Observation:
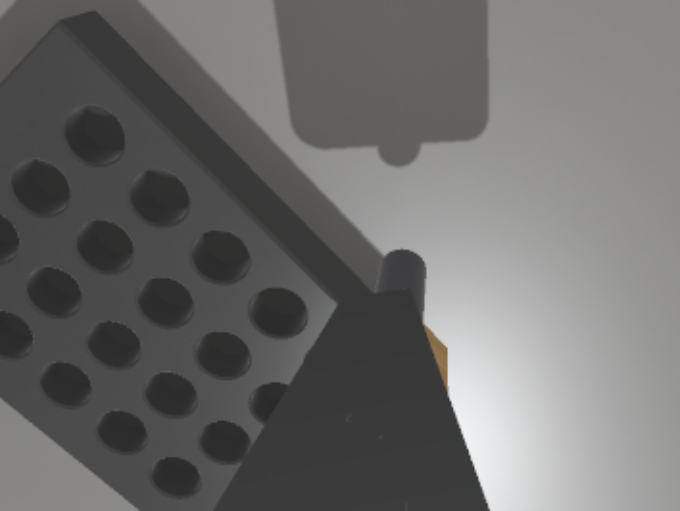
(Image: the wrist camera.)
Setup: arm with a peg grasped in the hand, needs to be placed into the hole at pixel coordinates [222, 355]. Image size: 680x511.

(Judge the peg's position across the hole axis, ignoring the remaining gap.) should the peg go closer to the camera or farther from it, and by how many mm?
farther from the camera, 33.1 mm
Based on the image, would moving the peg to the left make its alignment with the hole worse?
No
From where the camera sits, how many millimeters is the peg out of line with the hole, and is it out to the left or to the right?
29.6 mm, to the right
